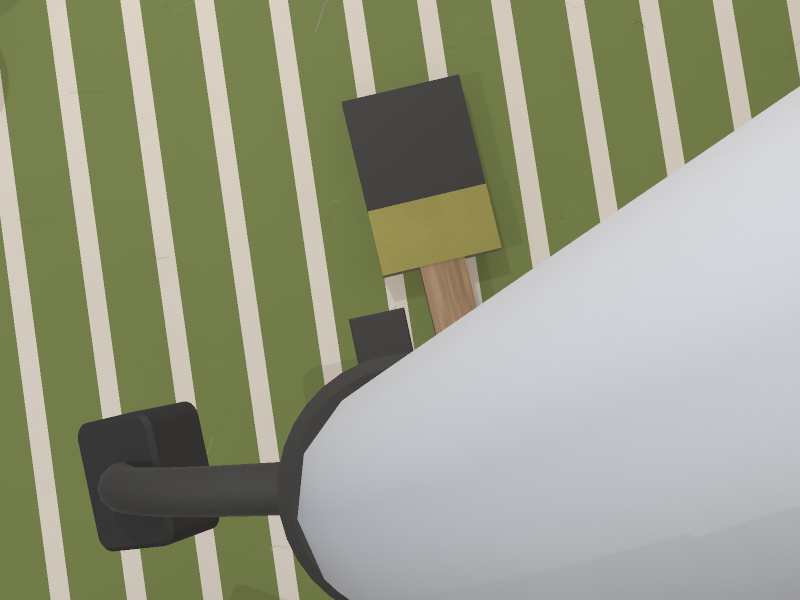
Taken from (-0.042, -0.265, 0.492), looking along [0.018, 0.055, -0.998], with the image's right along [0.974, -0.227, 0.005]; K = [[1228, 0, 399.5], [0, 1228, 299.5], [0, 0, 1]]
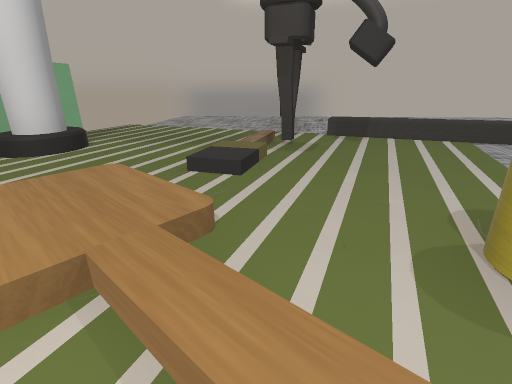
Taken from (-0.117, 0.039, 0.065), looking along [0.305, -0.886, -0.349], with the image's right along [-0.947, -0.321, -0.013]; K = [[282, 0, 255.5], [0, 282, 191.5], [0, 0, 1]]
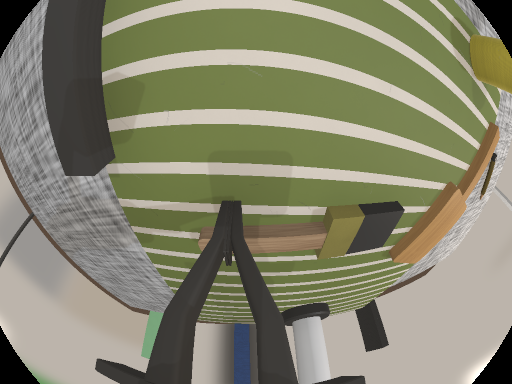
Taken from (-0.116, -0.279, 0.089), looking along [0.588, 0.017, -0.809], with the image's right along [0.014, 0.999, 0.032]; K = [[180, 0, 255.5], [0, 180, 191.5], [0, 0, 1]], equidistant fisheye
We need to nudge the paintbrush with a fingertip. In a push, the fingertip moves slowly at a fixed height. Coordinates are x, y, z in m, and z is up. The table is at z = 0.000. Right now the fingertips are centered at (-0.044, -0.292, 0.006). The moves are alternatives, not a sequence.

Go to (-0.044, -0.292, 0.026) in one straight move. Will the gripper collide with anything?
No

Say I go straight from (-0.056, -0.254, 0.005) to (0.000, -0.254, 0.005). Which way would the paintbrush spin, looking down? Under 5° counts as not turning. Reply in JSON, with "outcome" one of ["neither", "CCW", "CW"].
{"outcome": "CCW"}

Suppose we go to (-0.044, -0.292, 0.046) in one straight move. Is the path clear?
Yes.

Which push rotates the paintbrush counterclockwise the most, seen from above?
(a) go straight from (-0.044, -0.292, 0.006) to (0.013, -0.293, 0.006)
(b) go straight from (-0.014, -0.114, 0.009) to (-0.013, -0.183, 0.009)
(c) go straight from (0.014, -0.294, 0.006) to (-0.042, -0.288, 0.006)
(a)

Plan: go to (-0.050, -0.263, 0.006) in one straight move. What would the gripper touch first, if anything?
Nothing

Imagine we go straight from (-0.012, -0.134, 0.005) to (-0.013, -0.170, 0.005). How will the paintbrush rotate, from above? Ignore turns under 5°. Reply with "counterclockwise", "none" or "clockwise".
none

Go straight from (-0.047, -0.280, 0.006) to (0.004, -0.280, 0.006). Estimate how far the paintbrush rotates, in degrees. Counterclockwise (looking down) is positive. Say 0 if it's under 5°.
20

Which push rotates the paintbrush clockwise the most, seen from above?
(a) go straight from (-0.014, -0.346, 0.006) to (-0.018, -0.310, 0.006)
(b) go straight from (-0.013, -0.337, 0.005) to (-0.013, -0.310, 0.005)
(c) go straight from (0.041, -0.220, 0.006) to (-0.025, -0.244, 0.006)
(c)
